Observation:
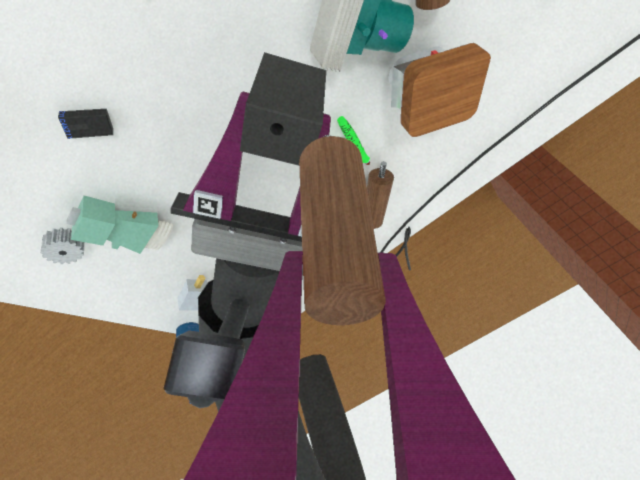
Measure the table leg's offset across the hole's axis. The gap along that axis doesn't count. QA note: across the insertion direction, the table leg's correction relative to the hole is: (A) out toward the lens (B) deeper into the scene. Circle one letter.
B

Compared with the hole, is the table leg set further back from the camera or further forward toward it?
Further forward

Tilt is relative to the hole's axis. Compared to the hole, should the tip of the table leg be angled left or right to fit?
Right.

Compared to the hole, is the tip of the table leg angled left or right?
Left.

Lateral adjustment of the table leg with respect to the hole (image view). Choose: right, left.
Left

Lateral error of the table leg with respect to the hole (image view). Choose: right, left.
Right
